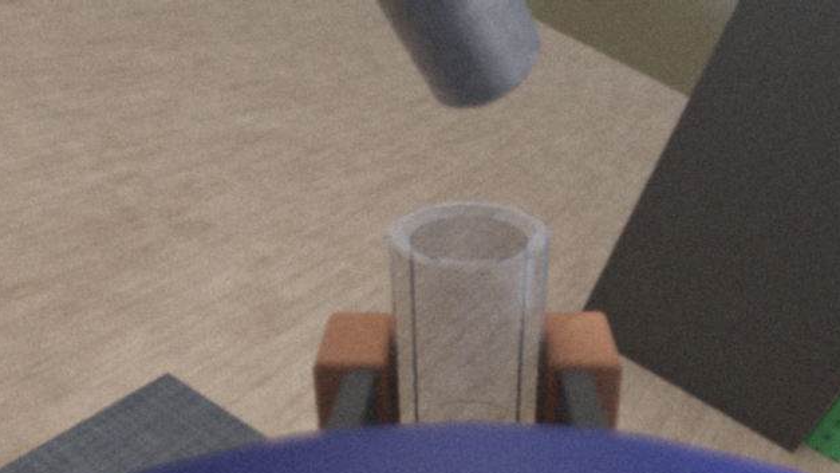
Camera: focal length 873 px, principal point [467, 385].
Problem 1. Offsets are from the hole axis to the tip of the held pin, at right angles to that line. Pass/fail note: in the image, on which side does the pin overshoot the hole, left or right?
Right
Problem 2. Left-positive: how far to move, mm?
2.2 mm
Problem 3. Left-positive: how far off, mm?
-2.2 mm
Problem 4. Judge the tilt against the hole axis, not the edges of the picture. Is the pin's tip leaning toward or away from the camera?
It's leaning away from the camera.
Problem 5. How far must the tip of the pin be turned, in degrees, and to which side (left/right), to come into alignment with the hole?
25 degrees, left
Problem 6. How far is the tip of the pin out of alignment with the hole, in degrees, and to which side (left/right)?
25 degrees, right
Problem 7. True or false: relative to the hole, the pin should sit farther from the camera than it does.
False
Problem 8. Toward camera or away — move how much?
1.6 mm toward the camera.
